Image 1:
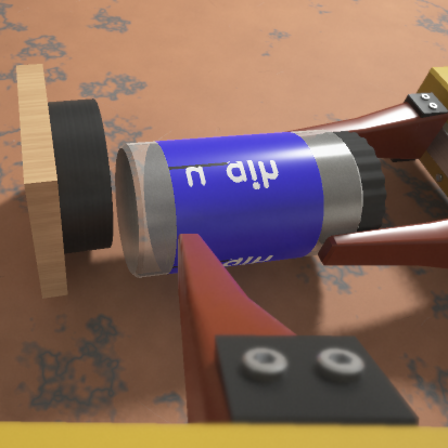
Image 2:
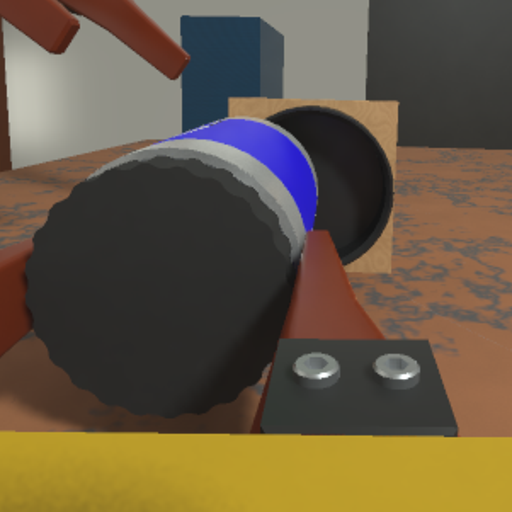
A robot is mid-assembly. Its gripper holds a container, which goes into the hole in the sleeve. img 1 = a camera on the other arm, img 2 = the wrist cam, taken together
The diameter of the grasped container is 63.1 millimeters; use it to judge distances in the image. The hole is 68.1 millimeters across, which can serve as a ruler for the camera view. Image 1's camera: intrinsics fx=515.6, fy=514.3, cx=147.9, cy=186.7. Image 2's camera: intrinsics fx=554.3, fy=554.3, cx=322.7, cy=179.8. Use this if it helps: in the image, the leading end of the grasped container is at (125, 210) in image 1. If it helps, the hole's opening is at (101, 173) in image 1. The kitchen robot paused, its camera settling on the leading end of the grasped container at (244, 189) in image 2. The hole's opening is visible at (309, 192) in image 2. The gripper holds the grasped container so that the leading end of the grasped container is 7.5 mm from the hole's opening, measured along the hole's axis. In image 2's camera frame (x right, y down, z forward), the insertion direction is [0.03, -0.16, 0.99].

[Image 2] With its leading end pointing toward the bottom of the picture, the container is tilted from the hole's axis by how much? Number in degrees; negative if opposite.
-2
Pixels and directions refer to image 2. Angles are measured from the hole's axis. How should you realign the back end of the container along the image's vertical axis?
Tilt it up
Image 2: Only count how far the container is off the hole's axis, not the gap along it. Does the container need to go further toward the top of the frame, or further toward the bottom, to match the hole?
Further toward the bottom
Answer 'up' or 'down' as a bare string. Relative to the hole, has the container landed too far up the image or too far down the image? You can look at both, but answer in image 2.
up
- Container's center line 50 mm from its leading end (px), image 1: (226, 200)
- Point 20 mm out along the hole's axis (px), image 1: (140, 169)
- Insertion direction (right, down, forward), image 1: [-0.98, 0.11, -0.19]
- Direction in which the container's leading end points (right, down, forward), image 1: [-0.97, 0.09, -0.21]
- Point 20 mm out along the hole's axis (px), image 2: (306, 200)
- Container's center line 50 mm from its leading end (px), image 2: (220, 219)
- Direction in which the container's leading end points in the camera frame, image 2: [0.03, -0.19, 0.98]
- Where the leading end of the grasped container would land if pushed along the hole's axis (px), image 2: (247, 186)
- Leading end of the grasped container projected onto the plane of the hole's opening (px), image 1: (110, 212)
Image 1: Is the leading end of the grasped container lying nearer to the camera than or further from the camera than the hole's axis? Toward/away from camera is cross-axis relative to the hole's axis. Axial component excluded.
Nearer
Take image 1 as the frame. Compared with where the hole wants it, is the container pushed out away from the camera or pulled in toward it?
Pulled in
